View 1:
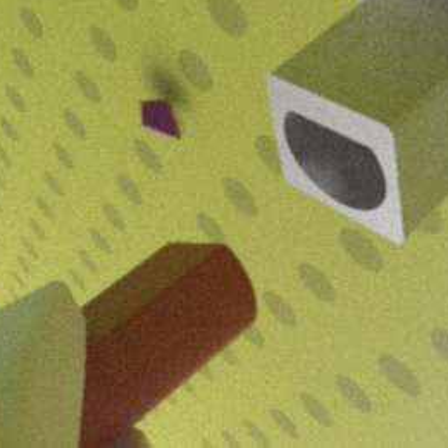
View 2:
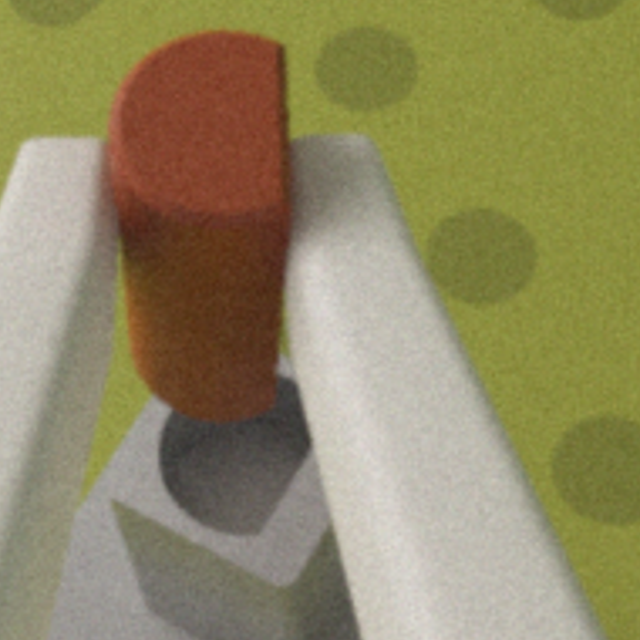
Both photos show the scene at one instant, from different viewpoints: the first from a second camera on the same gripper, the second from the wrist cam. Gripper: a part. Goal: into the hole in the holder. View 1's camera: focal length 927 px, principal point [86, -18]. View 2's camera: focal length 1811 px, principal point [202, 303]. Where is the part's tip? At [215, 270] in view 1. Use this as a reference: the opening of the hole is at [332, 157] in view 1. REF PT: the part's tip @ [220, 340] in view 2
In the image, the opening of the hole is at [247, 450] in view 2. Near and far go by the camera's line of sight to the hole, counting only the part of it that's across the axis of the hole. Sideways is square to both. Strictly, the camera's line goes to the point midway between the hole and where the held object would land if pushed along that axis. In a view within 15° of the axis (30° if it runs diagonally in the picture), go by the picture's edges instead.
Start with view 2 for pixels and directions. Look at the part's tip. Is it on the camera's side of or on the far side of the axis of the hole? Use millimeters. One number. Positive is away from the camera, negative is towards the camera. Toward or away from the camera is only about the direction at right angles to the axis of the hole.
0.2
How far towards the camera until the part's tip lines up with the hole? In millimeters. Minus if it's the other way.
0.2
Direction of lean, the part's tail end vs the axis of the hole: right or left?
Right
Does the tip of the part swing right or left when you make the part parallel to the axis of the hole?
Right
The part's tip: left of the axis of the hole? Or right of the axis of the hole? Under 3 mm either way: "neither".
neither
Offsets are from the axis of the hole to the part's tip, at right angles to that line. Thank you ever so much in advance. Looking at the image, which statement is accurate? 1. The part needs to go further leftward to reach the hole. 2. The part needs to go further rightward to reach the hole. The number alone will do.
2
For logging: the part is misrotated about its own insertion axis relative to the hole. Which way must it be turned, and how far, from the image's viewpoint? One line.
clockwise 31 degrees
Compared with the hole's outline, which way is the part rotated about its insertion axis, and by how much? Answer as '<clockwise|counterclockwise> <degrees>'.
counterclockwise 31
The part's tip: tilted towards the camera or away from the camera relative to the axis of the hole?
Away
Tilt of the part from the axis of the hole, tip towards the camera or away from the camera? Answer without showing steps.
Away
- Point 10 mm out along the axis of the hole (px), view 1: [294, 191]
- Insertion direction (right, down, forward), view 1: [0.76, -0.48, 0.45]
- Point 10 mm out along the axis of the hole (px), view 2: [242, 416]
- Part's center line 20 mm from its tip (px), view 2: [221, 254]
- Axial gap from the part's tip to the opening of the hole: 29.5 mm
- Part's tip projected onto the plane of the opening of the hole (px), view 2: [238, 450]
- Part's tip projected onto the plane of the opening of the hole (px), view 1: [335, 163]
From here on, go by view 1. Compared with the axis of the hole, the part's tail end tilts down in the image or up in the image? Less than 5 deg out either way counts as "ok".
ok
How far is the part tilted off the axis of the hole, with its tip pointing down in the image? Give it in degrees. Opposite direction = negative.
3
